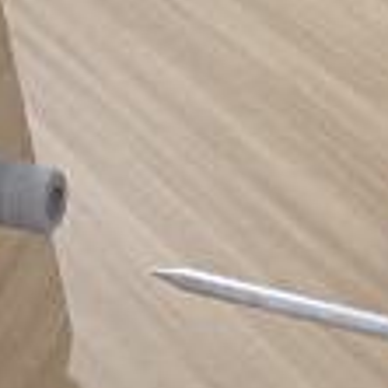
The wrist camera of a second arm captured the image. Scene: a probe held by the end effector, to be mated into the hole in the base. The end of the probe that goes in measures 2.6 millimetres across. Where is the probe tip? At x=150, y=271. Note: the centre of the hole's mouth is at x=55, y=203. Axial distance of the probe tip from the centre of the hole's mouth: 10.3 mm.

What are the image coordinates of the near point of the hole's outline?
x=47, y=201
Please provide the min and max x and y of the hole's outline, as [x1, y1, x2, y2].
[47, 184, 63, 221]
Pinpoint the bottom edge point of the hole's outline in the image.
x=51, y=221
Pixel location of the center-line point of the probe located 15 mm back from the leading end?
x=276, y=301
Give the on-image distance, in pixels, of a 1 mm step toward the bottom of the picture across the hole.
9.1
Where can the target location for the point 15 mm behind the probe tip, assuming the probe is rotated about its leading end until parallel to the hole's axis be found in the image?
x=276, y=296
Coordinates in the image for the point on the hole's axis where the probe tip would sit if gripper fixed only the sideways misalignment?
x=142, y=220
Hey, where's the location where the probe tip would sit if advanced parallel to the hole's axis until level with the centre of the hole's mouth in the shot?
x=66, y=253
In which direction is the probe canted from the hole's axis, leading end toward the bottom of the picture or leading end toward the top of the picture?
Up
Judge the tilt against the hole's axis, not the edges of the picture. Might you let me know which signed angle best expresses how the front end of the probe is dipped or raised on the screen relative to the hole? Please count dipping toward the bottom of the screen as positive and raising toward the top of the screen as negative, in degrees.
-2°
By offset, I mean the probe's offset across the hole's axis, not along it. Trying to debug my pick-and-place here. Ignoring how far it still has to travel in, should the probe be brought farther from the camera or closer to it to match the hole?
Closer
